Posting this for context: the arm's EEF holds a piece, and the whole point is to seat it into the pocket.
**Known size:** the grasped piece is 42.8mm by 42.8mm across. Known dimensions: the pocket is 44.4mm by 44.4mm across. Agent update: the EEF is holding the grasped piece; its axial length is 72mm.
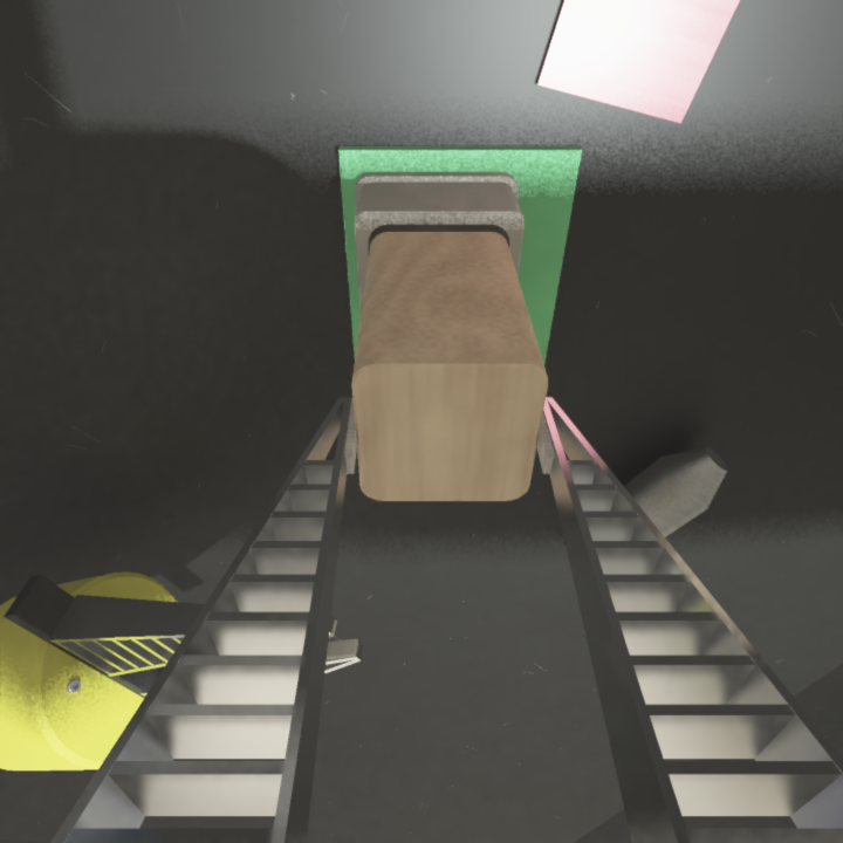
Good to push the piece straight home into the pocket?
Yes. It's lined up and straight, so push it straight in.

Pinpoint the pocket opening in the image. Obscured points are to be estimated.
[437, 290]

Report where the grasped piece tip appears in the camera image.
[437, 294]

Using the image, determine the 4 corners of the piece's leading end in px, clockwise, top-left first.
[371, 233], [507, 233], [495, 348], [376, 348]

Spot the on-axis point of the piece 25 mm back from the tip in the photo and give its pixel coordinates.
[440, 335]

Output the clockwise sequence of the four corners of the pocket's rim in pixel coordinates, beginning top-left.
[366, 224], [511, 224], [498, 347], [373, 347]

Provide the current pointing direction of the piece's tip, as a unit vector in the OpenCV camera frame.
[0.00, -0.65, 0.76]

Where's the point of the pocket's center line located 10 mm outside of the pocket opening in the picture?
[438, 305]

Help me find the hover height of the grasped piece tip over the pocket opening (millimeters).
2.7

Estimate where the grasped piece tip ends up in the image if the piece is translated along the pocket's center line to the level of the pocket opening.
[437, 290]

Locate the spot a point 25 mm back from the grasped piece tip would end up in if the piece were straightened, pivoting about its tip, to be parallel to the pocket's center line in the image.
[440, 335]

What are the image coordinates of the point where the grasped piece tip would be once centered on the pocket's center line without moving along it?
[437, 294]

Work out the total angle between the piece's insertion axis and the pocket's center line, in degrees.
0.1
